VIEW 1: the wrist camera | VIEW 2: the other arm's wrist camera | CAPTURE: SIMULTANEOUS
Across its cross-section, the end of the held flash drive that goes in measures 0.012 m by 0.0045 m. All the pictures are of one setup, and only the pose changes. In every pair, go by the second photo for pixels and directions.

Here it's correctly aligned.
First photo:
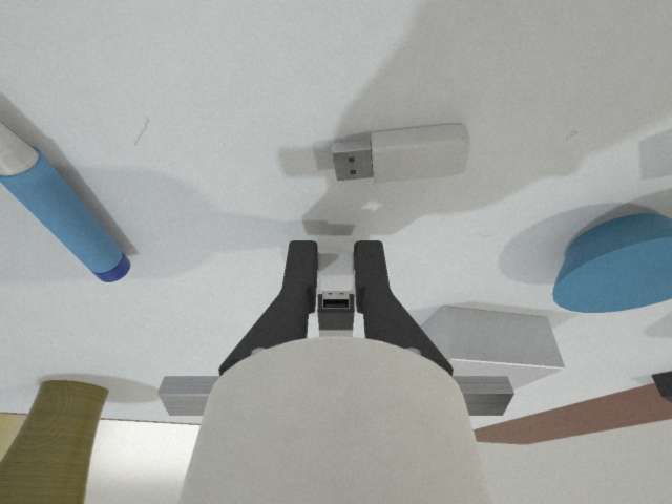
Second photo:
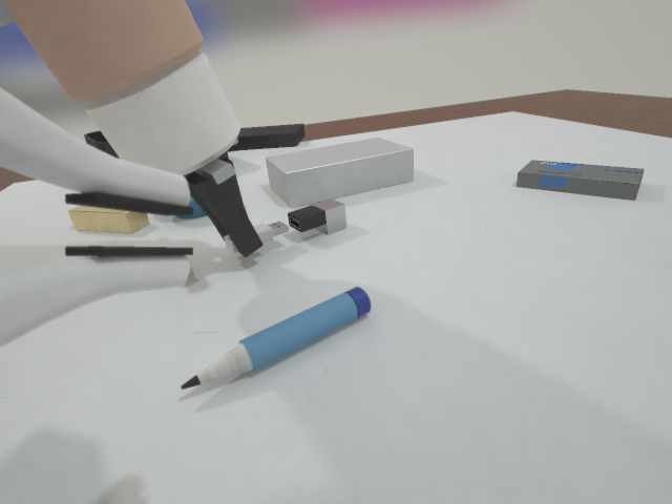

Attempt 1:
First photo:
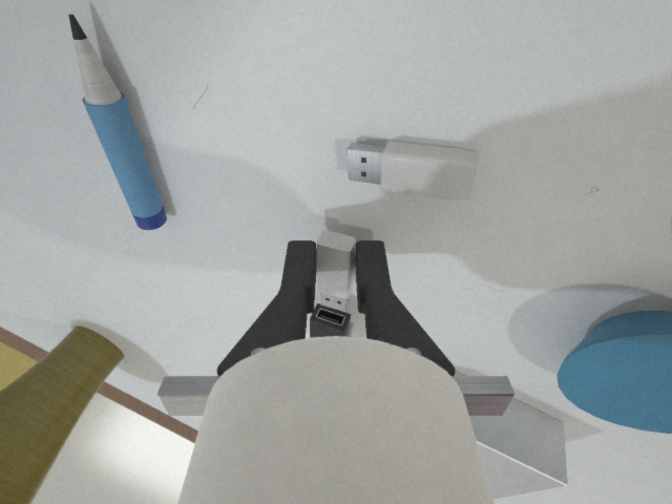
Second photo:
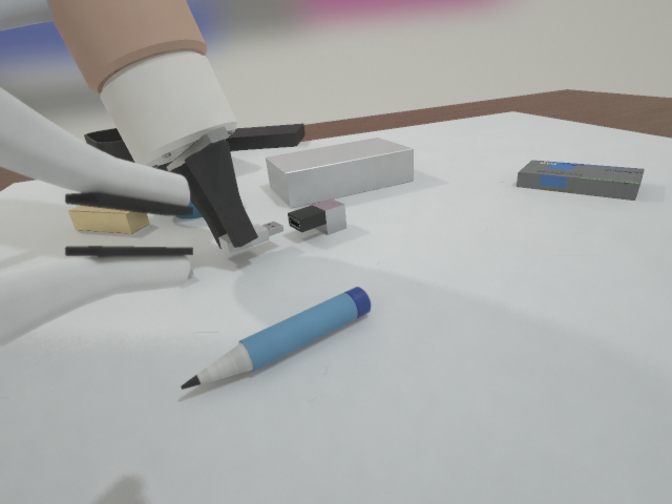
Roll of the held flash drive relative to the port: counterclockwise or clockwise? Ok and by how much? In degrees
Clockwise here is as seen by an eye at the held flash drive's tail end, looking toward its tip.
counterclockwise, 1 deg

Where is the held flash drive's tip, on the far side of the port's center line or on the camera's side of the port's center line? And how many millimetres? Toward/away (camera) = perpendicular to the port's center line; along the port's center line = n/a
far side, 1.2 mm

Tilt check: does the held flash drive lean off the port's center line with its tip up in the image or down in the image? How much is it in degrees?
up, 1 deg

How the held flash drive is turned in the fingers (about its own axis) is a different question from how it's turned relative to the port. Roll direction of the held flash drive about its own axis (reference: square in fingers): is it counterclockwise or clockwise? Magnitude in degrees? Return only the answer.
clockwise, 18 deg

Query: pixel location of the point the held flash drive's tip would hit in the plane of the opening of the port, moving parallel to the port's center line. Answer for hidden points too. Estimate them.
(293, 221)

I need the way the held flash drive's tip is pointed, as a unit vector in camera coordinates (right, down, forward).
[0.78, -0.34, 0.52]

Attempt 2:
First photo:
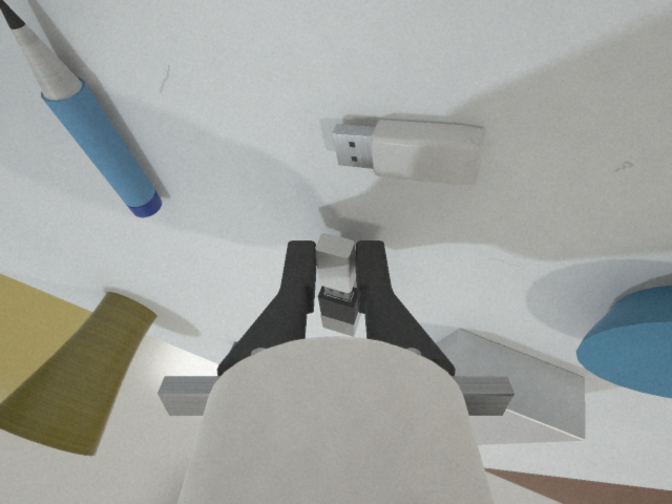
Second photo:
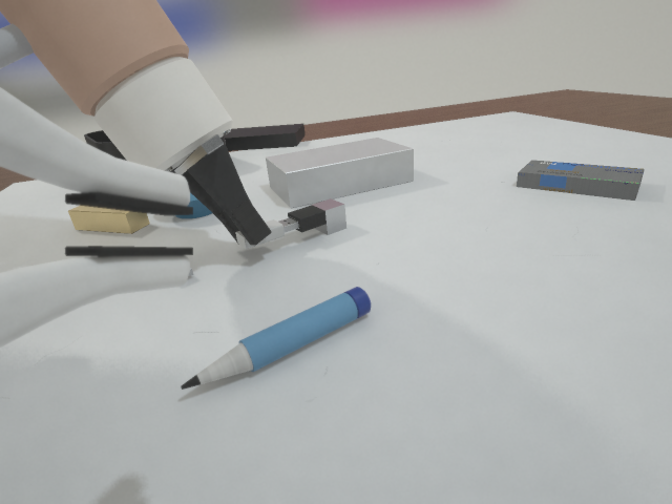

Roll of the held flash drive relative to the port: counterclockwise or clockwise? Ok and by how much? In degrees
0 deg

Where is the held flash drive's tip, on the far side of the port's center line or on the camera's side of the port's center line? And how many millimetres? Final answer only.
0.0 mm

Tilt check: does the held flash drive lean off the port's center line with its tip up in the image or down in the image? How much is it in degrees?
0 deg

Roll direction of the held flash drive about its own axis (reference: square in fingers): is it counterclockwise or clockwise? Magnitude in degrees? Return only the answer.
clockwise, 19 deg

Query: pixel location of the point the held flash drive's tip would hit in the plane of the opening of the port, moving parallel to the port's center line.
(294, 222)

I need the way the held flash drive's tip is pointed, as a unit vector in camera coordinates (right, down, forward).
[0.81, -0.32, 0.50]

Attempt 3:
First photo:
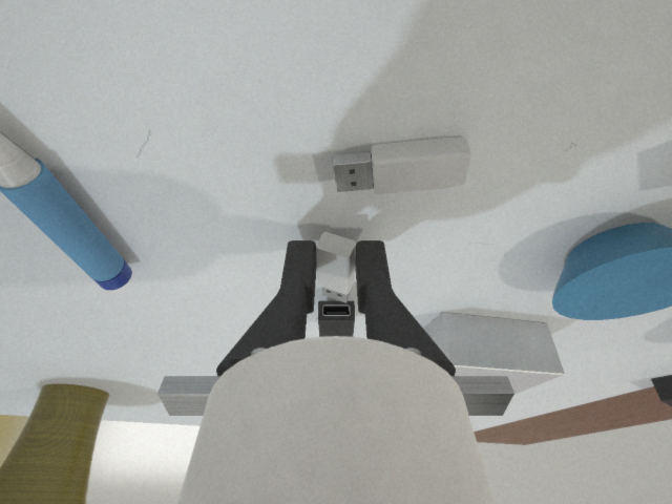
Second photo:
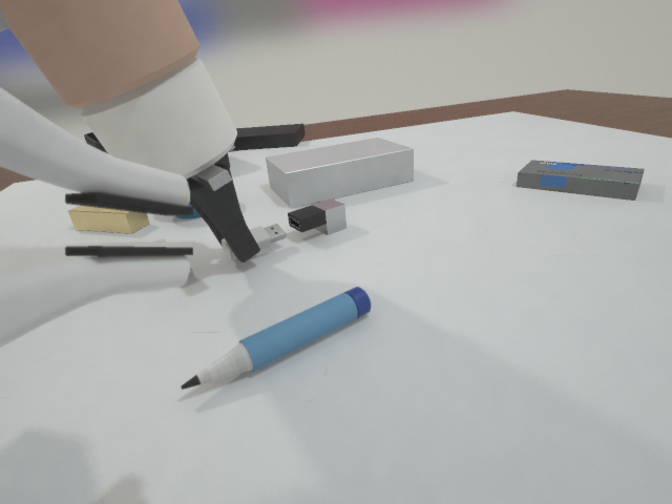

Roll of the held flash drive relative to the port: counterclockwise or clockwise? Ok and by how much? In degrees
clockwise, 21 deg

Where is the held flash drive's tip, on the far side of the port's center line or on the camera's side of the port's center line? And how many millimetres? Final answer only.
far side, 0.8 mm

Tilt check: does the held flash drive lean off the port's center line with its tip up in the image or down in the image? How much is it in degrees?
0 deg

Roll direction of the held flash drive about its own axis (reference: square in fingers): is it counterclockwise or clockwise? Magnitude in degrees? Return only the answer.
clockwise, 21 deg

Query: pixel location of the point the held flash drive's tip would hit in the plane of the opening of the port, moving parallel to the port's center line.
(295, 226)

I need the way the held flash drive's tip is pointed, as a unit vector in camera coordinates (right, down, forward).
[0.81, -0.33, 0.49]

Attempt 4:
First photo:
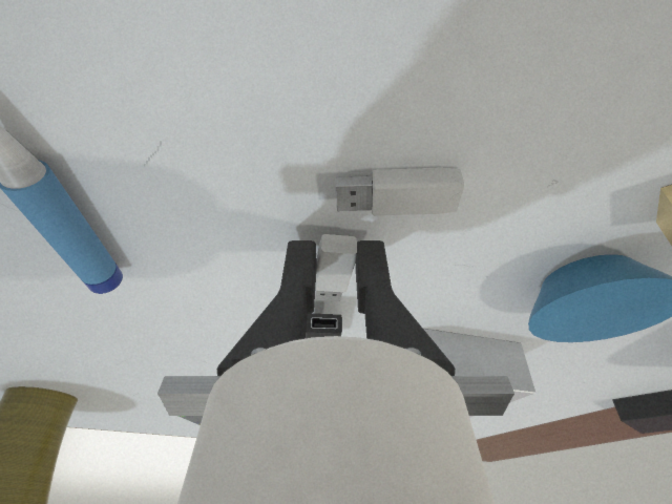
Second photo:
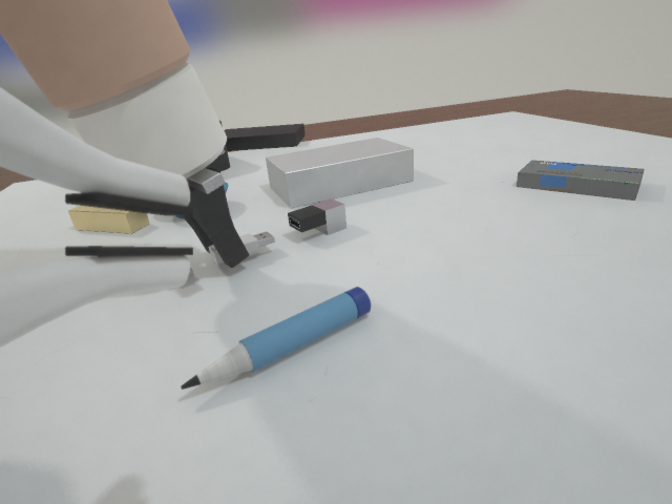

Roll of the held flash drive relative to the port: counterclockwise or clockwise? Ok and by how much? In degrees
counterclockwise, 1 deg

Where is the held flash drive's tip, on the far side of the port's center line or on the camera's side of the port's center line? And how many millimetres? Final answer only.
far side, 2.0 mm

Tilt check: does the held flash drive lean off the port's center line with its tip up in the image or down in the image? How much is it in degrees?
down, 1 deg

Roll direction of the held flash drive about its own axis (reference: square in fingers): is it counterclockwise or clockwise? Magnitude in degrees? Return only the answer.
0 deg

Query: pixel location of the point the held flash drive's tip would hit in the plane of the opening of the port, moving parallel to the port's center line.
(295, 228)

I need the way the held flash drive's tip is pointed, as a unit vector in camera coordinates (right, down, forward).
[0.84, -0.31, 0.45]
